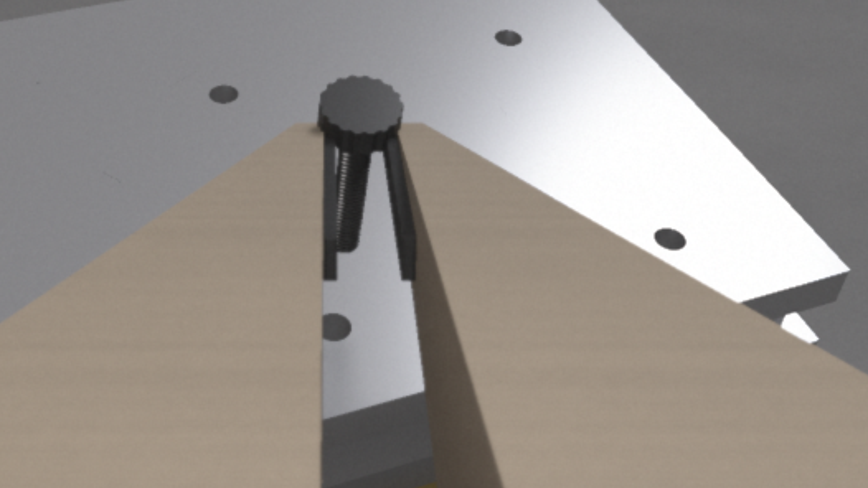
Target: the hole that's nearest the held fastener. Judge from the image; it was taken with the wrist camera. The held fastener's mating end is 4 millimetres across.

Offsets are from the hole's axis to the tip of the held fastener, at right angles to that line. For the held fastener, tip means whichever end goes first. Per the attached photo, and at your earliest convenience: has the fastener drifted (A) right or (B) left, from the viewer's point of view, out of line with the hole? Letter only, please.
A
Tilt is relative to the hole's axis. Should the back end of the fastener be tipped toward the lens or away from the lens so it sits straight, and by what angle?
Away from the lens, 5°
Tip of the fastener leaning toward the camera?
No
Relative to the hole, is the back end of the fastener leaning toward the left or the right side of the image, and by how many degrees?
Toward the right side, 3 degrees
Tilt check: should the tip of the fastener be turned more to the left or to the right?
right
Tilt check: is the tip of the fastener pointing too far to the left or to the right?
left
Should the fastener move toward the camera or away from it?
toward
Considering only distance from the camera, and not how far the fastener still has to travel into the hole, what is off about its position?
It is too far from the camera
